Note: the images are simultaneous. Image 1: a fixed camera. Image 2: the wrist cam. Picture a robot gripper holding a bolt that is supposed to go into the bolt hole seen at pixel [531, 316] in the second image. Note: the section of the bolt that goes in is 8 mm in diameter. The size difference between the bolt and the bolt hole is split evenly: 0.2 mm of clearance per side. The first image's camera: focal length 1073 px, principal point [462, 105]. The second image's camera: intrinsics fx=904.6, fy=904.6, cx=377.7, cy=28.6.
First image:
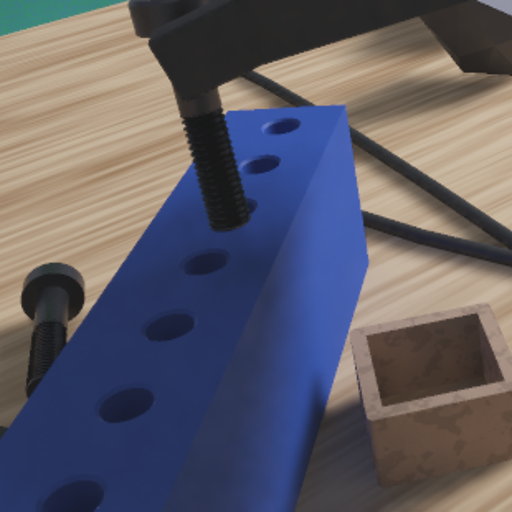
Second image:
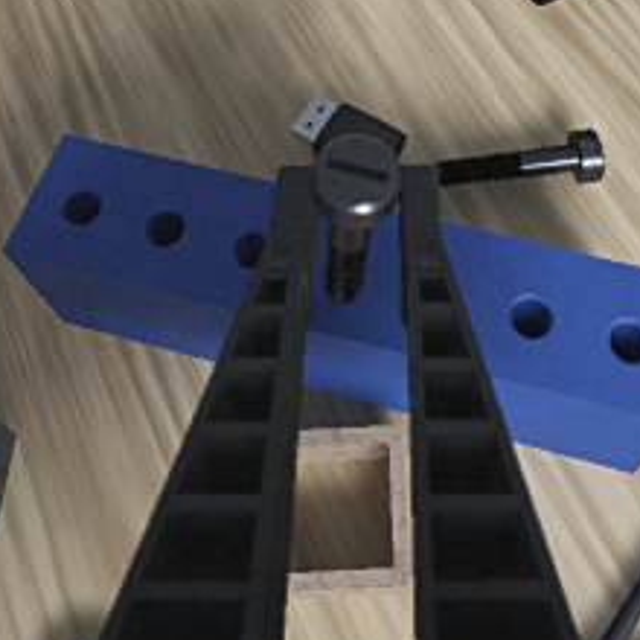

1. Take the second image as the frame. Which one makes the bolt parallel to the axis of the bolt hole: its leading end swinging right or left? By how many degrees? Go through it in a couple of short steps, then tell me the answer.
Leading end at [343, 286]
30 mm back along its center line: [352, 215]
If it were straight, that would be at [335, 224]
The difference has a component of 14.5 px right
At about 5.53 px/mm, that's 14.5 / 5.53 = 2.6 mm
Its upper end leans asin(2.6 / 30) = 5° that way, so its leading end points left
=> 5° right
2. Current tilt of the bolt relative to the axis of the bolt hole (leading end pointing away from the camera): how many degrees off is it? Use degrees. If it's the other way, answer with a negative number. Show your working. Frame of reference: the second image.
If it were straight, the bolt would be seen about 21° from end-on
It's seen about 25° from end-on
Its upper end leans 25 - 21 = 4° away from the camera, so its leading end points toward the camera
=> -4
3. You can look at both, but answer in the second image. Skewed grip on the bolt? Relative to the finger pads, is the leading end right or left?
Left
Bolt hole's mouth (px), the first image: [259, 164]
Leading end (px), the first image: [230, 223]
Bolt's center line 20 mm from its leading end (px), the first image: [205, 125]
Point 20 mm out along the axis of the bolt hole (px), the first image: [244, 82]
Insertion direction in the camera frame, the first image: [0.09, 0.91, 0.39]
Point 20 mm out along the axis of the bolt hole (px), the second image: [543, 280]
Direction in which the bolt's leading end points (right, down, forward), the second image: [-0.08, 0.64, 0.76]
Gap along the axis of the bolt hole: 6.8 mm
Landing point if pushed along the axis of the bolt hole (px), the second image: [344, 298]
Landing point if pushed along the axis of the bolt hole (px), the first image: [237, 254]
